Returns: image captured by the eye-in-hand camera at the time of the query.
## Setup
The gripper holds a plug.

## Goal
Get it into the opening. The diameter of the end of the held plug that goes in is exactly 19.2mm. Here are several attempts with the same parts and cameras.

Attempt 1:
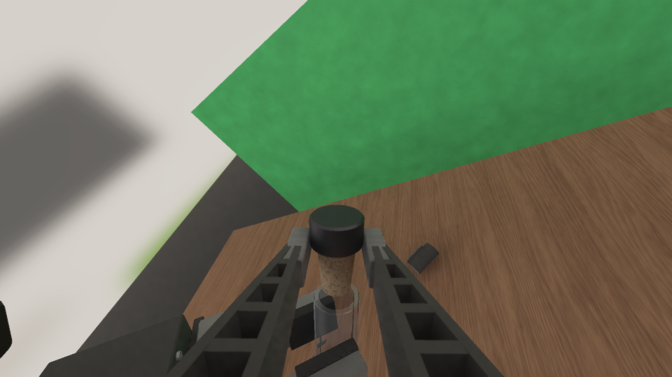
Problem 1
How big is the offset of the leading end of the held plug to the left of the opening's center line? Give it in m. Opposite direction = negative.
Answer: +0.0002

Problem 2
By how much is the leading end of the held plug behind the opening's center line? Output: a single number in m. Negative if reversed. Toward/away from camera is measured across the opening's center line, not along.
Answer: +0.0019

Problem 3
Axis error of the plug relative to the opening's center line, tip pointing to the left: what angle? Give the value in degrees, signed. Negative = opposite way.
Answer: 0.0

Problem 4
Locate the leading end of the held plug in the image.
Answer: (336, 285)

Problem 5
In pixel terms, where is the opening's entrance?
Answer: (336, 295)

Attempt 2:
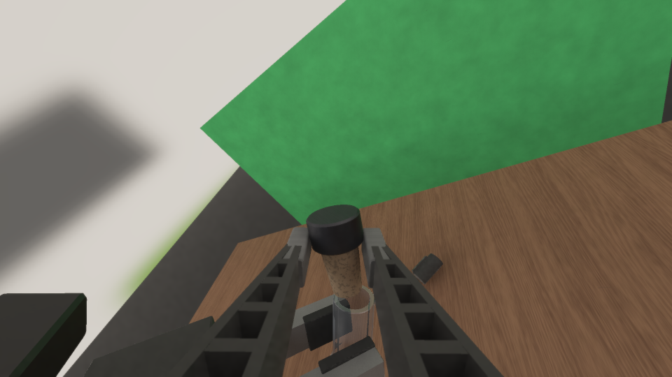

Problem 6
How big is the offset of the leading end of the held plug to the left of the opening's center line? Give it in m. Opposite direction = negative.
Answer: +0.0038

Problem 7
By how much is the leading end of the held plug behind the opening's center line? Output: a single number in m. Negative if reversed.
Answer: -0.0124

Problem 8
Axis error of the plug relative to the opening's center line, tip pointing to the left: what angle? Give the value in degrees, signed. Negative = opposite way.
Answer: -11.0

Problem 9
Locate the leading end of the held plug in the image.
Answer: (347, 287)

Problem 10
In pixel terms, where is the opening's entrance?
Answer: (353, 296)
